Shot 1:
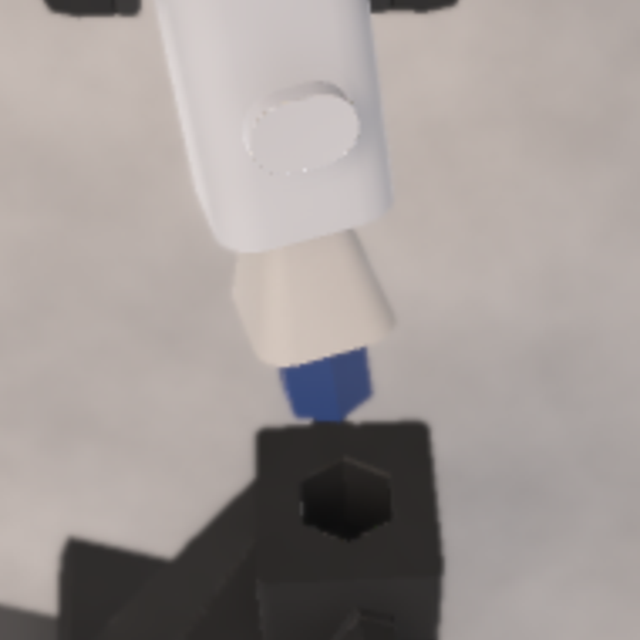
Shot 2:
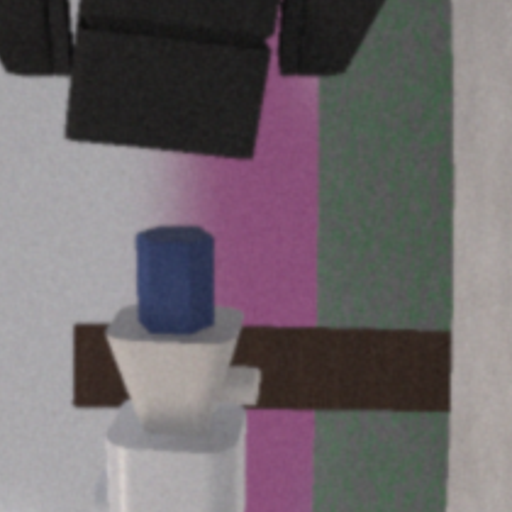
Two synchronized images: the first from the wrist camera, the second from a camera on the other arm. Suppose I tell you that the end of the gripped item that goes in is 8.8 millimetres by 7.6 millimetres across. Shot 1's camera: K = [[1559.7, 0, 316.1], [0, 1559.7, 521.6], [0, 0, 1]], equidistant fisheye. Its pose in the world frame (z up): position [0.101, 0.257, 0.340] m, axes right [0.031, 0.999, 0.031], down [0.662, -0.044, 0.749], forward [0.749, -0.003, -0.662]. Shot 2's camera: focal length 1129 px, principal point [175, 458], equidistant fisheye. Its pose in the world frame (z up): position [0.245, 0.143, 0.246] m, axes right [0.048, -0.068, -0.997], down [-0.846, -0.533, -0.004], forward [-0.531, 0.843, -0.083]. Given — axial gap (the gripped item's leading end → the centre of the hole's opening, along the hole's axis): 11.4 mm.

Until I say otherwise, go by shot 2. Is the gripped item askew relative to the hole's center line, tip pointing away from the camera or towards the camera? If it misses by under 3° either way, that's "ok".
away
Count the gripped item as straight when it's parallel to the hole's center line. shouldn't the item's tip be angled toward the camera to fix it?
yes
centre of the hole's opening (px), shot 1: [346, 498]
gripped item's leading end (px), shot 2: [174, 233]
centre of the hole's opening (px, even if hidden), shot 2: [155, 126]
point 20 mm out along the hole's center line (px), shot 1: [343, 359]
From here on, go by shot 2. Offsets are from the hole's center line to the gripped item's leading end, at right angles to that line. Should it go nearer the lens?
No
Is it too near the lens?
Yes
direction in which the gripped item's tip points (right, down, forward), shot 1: [0.13, 0.69, 0.71]
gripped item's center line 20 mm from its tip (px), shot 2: [177, 401]
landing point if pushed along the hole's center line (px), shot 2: [189, 134]
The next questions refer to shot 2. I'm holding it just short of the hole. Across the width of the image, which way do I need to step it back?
To the left.
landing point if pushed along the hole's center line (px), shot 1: [330, 470]
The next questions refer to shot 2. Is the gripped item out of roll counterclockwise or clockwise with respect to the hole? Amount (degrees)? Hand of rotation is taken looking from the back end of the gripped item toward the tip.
14° counterclockwise
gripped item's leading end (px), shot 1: [327, 394]
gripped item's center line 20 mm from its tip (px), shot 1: [297, 216]
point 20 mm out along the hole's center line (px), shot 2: [132, 296]
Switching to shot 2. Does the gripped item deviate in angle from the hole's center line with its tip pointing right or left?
left
